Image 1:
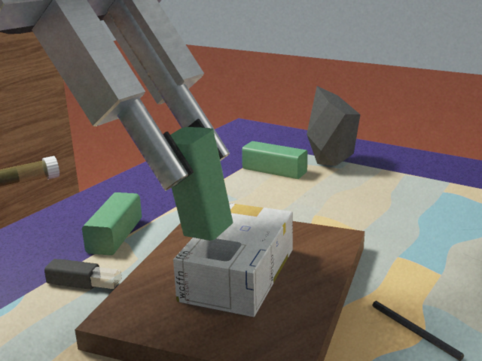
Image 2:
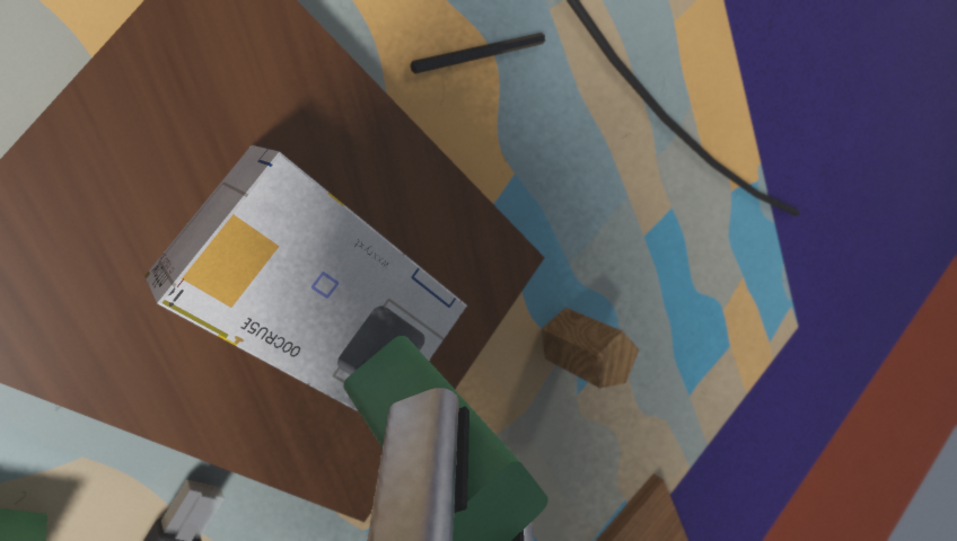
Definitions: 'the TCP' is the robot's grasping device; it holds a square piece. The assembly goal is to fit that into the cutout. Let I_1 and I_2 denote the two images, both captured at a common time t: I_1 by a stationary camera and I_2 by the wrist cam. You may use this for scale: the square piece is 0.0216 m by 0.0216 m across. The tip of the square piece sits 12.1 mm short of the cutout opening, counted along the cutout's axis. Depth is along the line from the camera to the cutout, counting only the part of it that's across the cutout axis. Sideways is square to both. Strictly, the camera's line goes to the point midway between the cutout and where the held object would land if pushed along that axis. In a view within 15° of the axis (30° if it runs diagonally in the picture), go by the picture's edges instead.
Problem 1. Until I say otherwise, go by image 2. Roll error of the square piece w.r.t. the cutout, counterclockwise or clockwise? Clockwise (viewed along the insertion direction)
Clockwise
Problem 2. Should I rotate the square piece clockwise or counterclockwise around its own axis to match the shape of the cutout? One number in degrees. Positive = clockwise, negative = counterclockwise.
-13
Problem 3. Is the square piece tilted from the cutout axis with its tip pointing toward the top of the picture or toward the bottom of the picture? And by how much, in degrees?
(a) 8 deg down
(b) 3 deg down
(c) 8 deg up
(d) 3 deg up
c
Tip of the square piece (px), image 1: (208, 228)
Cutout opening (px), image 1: (217, 249)
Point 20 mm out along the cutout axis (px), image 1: (216, 216)
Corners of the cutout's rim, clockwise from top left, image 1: (207, 237), (243, 242), (229, 262), (191, 255)
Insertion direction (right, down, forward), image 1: [0.02, 0.92, 0.39]
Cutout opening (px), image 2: (383, 350)
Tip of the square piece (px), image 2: (391, 380)
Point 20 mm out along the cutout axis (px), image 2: (415, 375)
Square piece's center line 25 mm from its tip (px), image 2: (432, 433)
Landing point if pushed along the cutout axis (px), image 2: (373, 364)
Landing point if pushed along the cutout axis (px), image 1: (209, 247)
